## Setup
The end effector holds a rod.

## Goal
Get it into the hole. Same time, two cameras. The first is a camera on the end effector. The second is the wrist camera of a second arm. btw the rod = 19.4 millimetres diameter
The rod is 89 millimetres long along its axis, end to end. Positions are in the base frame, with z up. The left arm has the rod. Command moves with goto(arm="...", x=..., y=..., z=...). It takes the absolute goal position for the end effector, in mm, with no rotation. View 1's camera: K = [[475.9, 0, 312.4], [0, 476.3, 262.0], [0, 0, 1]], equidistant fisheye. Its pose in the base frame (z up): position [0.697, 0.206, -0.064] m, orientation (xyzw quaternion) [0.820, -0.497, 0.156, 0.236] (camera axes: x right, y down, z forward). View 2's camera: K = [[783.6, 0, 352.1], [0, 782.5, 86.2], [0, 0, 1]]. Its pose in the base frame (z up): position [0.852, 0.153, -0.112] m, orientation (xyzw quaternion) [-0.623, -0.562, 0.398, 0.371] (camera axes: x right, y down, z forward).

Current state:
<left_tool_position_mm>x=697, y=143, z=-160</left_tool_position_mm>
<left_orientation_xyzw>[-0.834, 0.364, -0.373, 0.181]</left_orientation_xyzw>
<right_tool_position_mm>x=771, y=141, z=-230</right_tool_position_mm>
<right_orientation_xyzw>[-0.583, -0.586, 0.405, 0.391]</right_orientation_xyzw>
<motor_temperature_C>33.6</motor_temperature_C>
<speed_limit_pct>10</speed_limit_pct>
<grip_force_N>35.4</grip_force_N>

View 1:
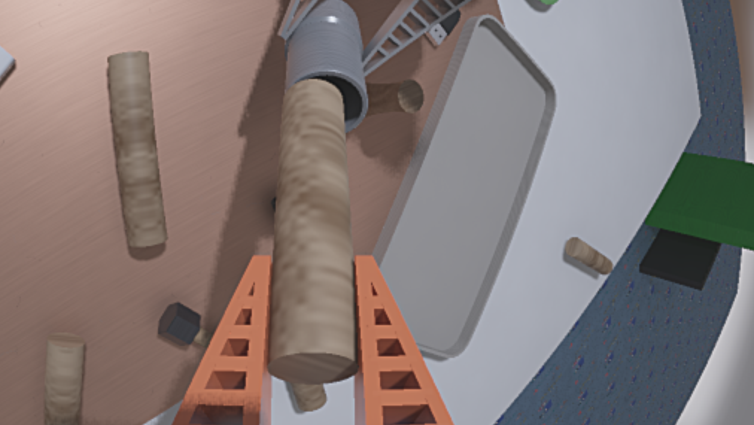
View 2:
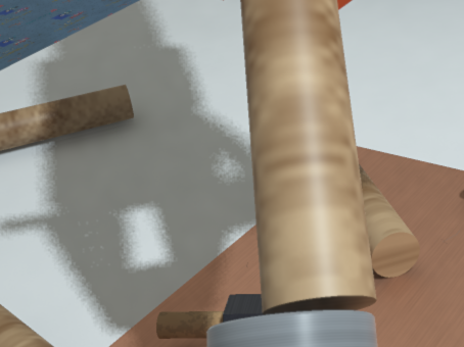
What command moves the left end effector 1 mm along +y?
goto(arm="left", x=697, y=144, z=-160)
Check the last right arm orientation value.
[-0.583, -0.586, 0.405, 0.391]
